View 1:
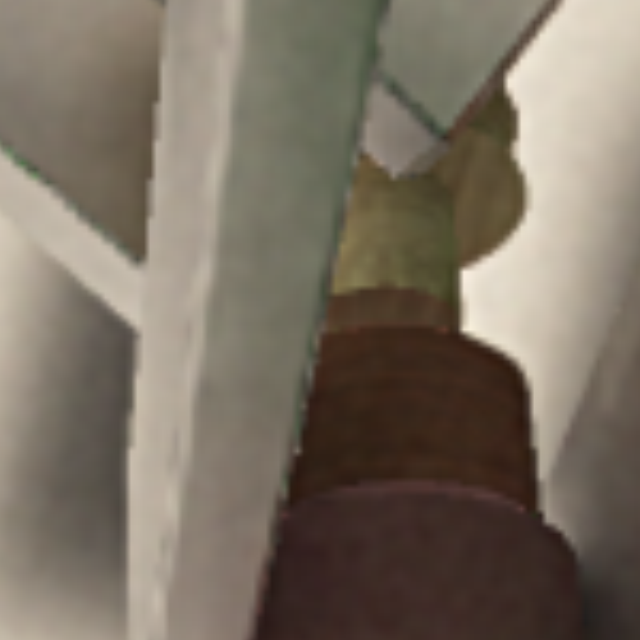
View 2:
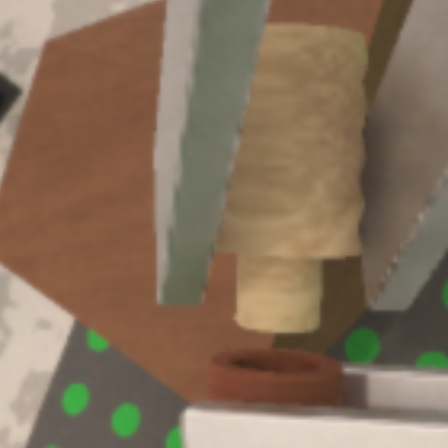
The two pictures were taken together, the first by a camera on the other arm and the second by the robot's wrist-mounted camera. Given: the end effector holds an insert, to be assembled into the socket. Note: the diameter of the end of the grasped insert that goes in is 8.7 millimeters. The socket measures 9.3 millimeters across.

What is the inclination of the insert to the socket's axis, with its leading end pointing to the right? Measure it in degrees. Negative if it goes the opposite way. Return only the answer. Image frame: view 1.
-0.1
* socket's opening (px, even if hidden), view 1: (388,392)
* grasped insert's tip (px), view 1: (381,329)
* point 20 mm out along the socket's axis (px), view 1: (361,91)
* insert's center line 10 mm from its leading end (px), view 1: (368,176)
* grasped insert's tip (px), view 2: (277,325)
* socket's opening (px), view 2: (275,361)
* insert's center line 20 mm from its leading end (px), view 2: (283,131)
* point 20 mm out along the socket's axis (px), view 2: (282,169)
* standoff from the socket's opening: 4 mm
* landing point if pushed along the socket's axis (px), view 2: (276,361)
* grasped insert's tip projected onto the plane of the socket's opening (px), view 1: (386,392)
